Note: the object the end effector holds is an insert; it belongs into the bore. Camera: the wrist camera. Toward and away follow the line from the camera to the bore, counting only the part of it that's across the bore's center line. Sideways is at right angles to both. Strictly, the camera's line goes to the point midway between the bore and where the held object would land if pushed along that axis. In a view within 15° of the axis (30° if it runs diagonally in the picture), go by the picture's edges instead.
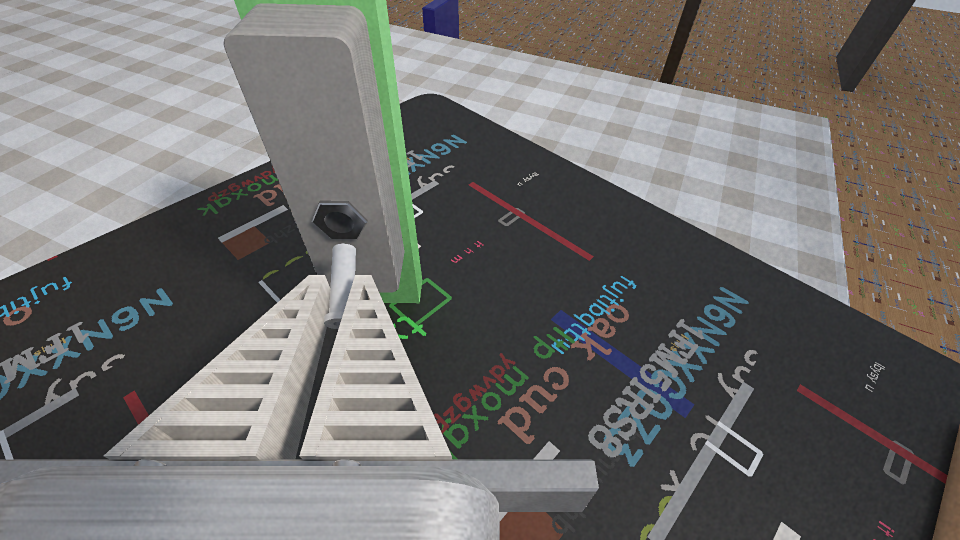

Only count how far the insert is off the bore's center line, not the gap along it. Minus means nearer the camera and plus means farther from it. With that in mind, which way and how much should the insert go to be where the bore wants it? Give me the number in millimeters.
-3.9 mm
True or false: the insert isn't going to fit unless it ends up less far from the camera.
True
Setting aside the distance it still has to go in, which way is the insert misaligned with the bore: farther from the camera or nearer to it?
Farther
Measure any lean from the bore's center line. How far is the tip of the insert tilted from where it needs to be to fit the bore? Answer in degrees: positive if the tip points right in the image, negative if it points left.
-11°
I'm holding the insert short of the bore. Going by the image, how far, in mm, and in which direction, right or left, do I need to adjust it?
3.7 mm, left
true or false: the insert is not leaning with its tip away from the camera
true
